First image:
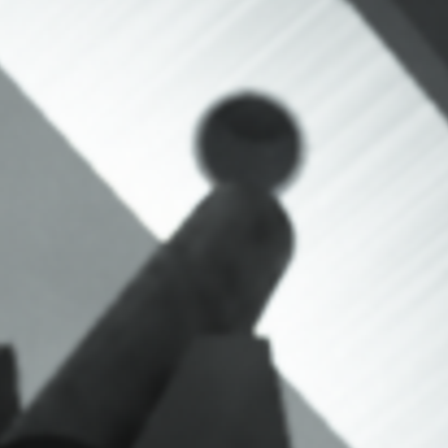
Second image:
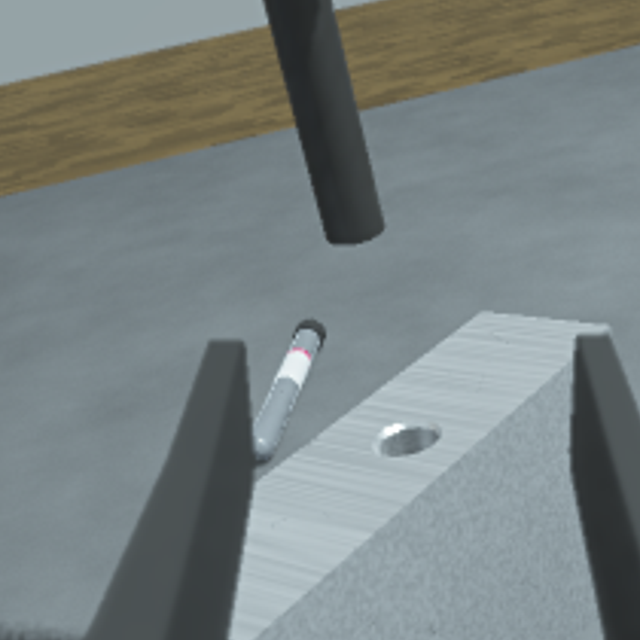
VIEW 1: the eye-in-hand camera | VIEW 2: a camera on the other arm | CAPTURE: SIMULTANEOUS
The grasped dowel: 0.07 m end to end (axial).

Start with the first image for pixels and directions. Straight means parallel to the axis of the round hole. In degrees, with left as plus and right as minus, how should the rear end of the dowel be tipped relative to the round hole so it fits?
-6°
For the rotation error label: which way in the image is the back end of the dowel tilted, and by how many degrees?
Left, 6°
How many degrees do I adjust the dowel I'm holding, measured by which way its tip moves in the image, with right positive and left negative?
-6°
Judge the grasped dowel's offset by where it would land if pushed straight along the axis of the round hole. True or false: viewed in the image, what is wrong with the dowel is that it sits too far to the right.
True
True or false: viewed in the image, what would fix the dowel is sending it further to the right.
False
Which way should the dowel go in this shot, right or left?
It should go left.
